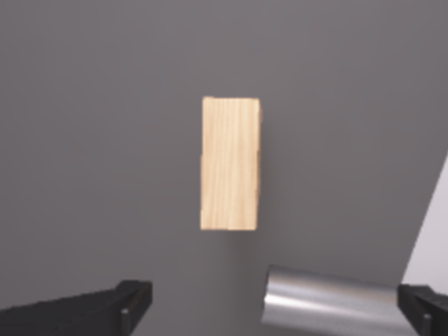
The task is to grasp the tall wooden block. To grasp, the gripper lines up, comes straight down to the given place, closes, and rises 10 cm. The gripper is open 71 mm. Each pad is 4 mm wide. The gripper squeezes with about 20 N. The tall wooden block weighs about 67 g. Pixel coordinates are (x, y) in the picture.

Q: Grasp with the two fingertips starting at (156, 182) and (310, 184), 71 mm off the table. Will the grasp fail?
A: No
